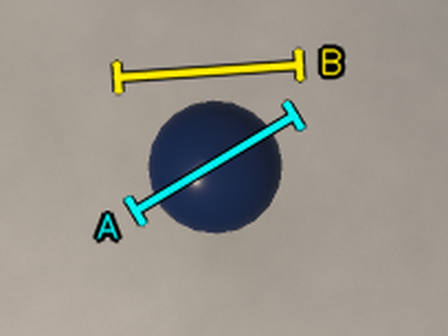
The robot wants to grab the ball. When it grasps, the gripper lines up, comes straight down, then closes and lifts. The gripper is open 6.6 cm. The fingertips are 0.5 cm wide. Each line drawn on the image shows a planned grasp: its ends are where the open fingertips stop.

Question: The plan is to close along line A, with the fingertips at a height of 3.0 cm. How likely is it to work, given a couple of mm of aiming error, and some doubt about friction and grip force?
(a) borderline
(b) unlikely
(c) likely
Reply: c
